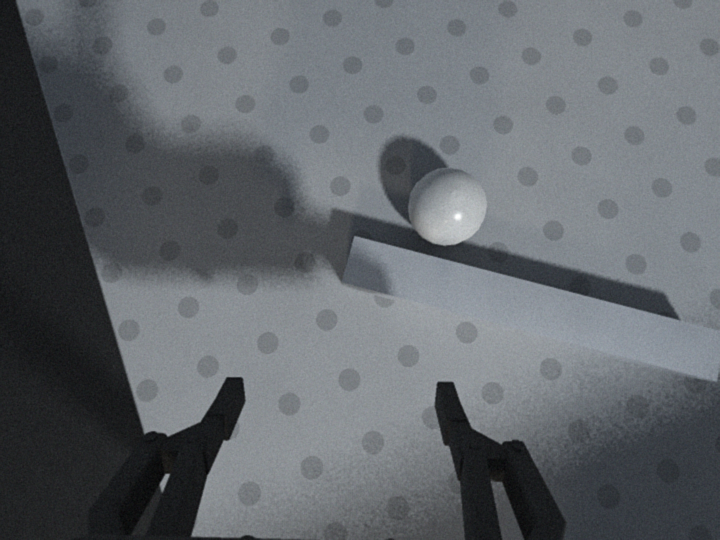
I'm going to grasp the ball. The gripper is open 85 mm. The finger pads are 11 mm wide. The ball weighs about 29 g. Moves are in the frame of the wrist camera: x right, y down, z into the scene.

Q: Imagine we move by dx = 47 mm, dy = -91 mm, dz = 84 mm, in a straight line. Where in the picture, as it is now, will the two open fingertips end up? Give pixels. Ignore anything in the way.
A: (352, 213) and (481, 215)

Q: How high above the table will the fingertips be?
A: -5 mm

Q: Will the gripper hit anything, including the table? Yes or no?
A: Yes
